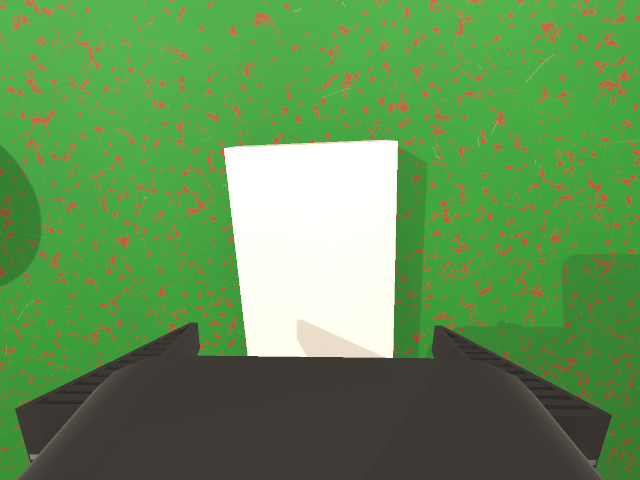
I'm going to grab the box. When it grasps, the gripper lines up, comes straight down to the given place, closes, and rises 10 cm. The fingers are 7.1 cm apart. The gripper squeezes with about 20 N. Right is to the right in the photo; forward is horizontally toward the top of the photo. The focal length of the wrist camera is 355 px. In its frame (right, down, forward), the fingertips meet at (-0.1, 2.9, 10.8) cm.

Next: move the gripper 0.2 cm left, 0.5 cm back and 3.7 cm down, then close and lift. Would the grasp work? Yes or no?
No

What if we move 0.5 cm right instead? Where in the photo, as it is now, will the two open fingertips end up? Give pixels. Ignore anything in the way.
(216, 335) and (450, 338)
